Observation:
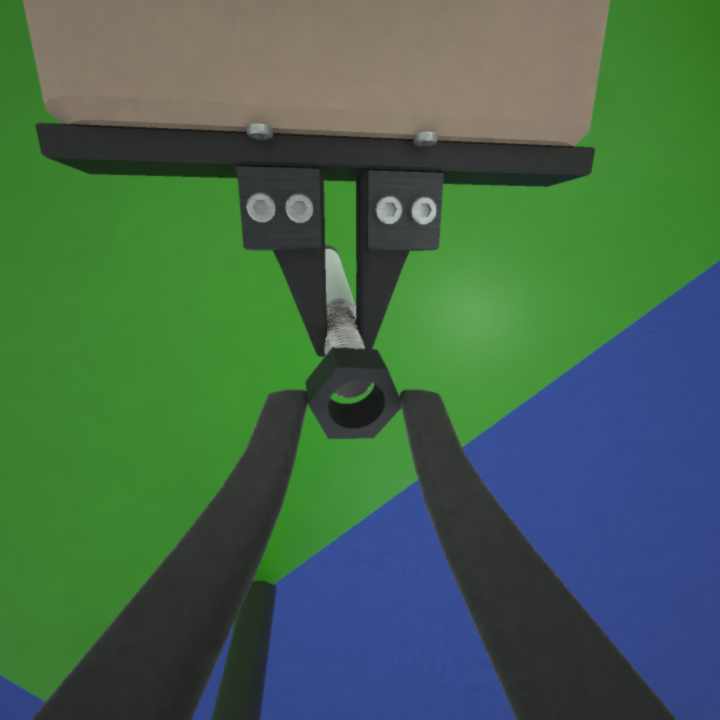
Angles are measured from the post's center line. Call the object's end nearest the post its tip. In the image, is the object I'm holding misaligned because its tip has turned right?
No
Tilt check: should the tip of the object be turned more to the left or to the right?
right
